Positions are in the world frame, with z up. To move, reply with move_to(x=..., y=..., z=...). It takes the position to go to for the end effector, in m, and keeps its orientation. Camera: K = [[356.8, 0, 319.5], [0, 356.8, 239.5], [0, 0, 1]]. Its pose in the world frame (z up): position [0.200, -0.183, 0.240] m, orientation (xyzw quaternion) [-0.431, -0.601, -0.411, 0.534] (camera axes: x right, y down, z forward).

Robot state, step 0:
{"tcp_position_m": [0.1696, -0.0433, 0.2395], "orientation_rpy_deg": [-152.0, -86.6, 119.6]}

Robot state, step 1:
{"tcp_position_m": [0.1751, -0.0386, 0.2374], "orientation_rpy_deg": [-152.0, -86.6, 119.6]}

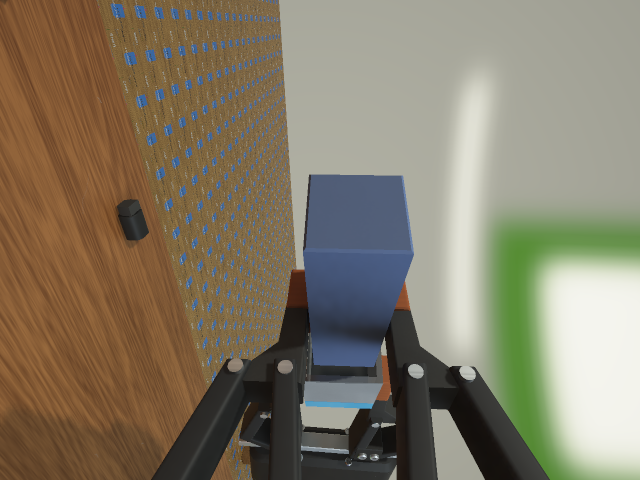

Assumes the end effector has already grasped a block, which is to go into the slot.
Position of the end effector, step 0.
[0.1696, -0.0433, 0.2395]
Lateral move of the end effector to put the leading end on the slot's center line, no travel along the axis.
move_to(x=0.1742, y=-0.0383, z=0.2367)
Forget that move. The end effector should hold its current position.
move_to(x=0.1751, y=-0.0386, z=0.2374)
